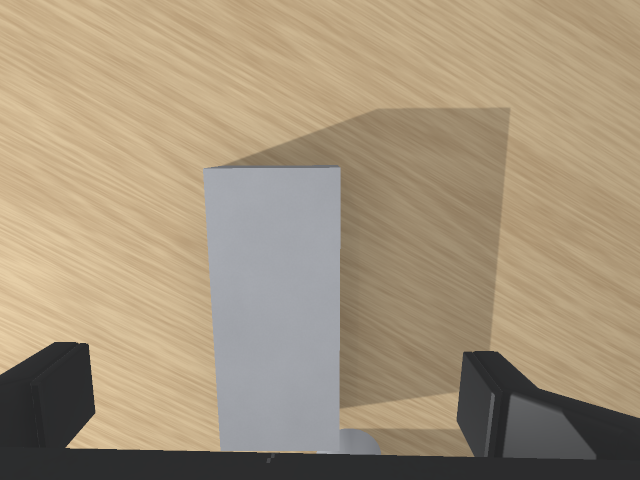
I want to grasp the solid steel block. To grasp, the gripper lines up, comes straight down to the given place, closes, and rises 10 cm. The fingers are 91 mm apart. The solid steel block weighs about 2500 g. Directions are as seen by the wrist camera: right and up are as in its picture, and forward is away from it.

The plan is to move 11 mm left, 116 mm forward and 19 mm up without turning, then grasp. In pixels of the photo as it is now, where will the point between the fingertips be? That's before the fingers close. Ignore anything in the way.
[279, 270]

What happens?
It swings in the fingers, since they grip too far from its center of mass.

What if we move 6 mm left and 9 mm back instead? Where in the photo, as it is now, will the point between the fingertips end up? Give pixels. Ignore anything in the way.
[246, 396]
